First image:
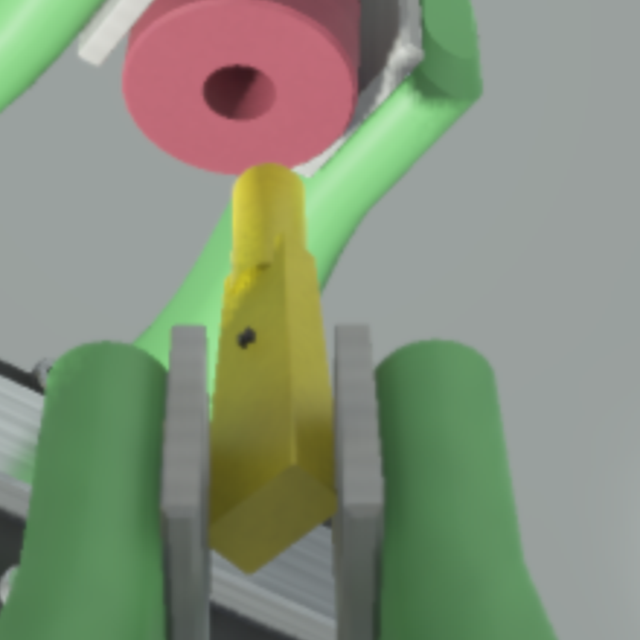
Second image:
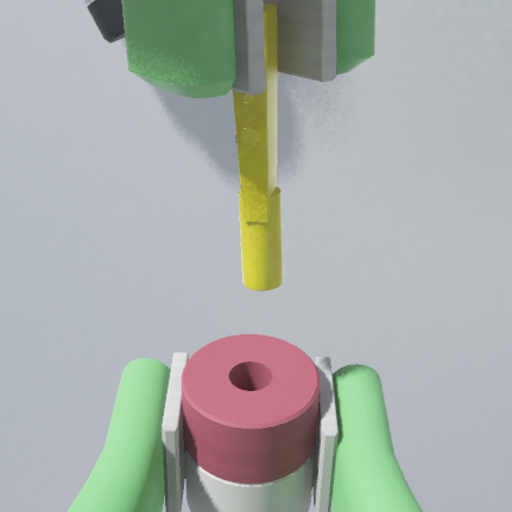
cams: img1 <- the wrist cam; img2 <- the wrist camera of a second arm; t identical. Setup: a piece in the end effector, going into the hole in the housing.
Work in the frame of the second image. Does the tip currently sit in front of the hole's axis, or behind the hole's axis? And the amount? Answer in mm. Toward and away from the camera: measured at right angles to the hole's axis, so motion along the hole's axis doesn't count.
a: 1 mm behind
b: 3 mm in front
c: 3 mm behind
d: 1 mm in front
c
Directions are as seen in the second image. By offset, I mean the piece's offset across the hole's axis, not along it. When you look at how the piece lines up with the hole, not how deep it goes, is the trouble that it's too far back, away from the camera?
Yes
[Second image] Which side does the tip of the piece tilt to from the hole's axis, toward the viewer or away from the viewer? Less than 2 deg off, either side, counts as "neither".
Toward
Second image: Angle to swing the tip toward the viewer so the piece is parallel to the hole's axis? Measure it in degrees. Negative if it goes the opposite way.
-10
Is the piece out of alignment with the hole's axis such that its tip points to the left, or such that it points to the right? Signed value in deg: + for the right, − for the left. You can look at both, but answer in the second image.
3
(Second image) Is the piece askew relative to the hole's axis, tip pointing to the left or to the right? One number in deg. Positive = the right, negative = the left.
3
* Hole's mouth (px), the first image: (239, 92)
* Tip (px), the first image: (269, 191)
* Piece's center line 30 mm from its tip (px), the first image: (270, 461)
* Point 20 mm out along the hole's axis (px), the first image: (221, 272)
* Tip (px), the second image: (263, 282)
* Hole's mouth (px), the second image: (250, 376)
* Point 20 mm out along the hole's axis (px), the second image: (252, 255)
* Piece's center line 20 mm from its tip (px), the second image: (257, 135)
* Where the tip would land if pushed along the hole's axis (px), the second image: (261, 359)
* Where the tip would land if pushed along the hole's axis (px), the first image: (278, 75)
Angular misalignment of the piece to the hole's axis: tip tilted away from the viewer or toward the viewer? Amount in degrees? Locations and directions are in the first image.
Away, 10 deg
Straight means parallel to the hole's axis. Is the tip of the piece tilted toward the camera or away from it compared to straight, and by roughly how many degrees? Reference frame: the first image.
Away from the camera, 10°
